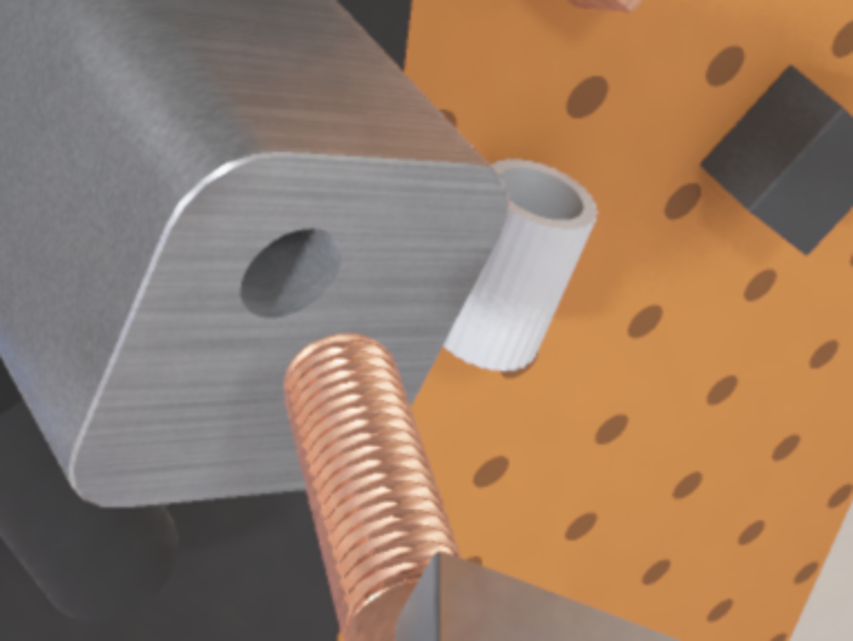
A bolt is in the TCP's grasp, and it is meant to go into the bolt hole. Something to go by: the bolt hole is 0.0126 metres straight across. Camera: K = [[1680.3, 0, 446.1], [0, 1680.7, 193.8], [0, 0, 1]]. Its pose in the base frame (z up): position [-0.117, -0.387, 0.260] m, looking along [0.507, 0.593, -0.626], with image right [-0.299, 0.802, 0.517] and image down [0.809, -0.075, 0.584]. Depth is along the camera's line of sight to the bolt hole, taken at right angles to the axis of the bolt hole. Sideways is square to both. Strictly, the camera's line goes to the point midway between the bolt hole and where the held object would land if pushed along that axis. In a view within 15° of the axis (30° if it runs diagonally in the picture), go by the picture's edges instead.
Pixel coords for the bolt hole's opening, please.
(291, 273)

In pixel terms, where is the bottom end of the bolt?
(339, 377)

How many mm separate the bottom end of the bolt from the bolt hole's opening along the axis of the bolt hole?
18.4 mm

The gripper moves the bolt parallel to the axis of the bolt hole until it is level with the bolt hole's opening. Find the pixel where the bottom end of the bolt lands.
(258, 267)

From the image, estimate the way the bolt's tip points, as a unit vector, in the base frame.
[0.06, 0.34, -0.94]

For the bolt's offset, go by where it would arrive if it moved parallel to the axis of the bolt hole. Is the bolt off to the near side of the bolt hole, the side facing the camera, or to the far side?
near

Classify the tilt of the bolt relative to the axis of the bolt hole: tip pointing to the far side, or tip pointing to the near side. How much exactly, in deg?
far side, 16 deg

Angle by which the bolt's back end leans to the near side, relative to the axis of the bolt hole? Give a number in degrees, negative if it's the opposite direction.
16

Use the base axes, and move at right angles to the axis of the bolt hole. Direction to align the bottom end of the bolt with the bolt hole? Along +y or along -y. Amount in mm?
+y, 4.6 mm

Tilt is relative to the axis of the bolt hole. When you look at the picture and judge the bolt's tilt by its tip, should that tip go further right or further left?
The tip should go further left.

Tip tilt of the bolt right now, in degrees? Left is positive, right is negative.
-12°

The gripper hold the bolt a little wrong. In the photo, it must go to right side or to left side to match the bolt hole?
Right side

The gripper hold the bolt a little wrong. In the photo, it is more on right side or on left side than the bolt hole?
Left side

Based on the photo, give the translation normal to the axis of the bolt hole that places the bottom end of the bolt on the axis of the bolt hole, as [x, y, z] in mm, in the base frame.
[1.5, 4.6, 0.0]

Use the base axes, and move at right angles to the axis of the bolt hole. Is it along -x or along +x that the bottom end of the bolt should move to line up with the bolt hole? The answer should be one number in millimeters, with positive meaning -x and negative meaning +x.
-1.5
